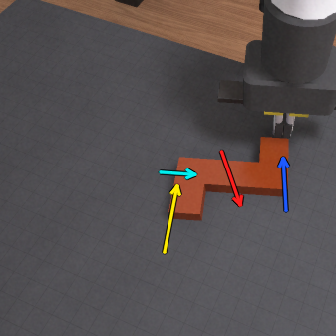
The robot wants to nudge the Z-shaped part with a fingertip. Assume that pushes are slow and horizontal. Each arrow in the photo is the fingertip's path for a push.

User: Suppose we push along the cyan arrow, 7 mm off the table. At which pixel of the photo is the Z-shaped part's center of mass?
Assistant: [232, 177]

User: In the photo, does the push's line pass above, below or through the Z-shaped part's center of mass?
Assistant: Through it

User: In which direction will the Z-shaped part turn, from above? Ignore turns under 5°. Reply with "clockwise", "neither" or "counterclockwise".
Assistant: neither
